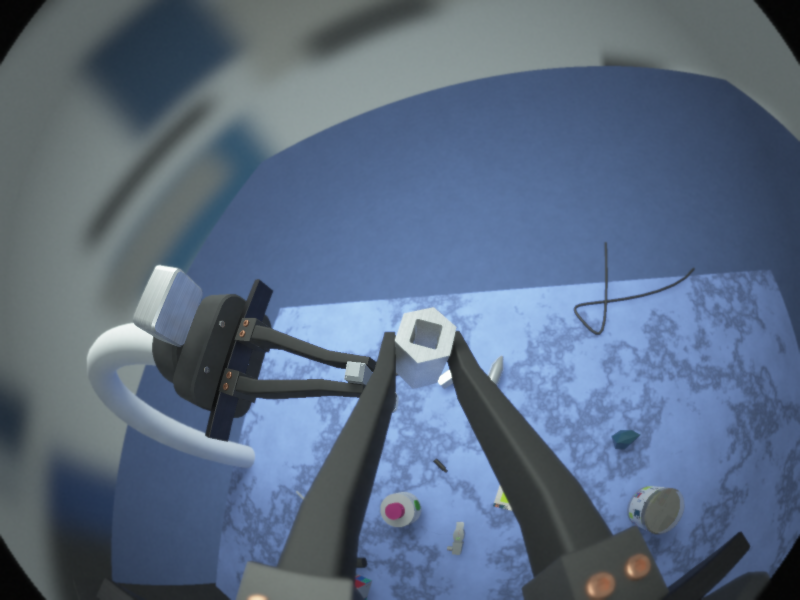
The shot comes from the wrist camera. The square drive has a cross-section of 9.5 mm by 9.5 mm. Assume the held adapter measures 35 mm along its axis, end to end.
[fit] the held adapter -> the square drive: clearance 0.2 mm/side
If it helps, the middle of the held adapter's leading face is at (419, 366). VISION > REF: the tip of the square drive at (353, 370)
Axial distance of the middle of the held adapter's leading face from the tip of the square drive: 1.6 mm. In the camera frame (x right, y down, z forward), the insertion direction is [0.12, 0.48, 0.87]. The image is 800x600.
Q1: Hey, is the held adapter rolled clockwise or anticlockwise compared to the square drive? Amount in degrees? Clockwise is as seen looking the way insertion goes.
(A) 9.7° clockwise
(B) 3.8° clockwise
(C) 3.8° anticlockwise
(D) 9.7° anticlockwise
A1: A
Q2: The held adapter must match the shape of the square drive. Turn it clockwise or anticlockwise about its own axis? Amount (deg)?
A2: Anticlockwise, 9.7°
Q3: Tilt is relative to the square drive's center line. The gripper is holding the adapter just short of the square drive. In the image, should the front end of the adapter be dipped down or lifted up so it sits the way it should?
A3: up
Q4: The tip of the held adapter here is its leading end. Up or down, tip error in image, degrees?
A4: Down 3.3°
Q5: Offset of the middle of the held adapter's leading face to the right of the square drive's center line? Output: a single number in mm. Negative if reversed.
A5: 31.4
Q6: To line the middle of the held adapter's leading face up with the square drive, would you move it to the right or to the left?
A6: Left
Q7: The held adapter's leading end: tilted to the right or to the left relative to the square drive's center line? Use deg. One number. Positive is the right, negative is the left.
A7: -7.6
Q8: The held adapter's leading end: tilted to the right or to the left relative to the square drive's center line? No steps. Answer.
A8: Left
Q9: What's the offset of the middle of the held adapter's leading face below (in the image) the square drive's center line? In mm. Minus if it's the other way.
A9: -0.7
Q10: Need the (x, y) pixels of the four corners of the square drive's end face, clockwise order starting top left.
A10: (347, 361), (362, 363), (360, 379), (344, 377)
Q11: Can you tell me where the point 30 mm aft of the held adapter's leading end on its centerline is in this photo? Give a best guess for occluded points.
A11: (425, 339)
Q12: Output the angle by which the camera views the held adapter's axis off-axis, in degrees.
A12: 19.6°
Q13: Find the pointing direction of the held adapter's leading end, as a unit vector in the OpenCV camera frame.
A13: [-0.01, 0.53, 0.85]
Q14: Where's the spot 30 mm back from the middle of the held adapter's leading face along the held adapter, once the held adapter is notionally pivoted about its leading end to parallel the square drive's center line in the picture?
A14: (414, 343)
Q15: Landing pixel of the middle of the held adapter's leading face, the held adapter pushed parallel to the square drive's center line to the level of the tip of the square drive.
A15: (419, 367)
